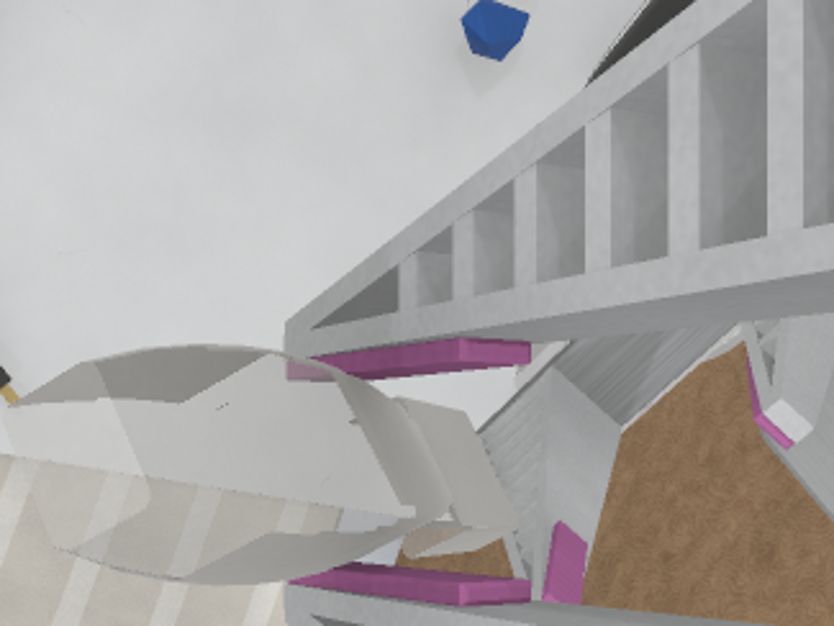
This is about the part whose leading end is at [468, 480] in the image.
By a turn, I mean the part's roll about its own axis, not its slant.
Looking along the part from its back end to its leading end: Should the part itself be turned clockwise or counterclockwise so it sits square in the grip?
Clockwise
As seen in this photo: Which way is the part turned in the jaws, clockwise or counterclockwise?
Counterclockwise
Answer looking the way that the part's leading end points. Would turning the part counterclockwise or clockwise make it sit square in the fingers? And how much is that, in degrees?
Clockwise, 27°
